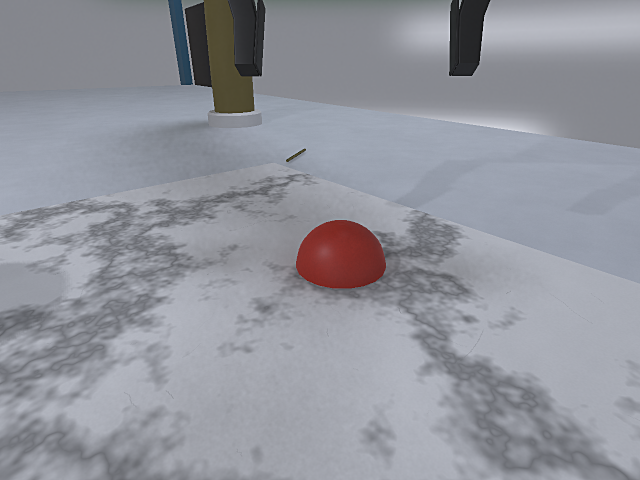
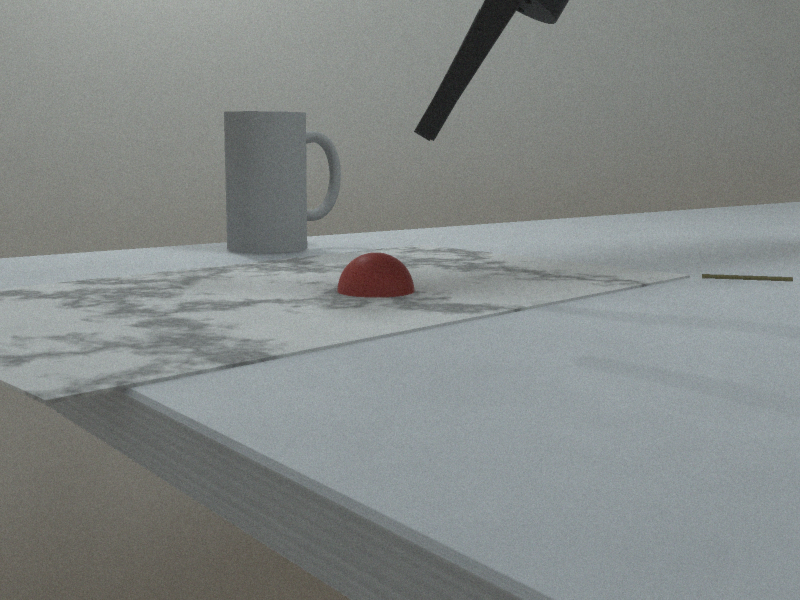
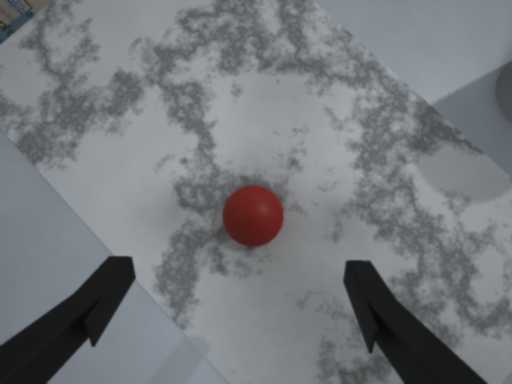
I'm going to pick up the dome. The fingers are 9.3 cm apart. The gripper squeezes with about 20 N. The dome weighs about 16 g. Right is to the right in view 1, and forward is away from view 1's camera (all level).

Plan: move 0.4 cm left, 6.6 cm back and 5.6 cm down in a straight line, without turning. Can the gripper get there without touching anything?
Yes
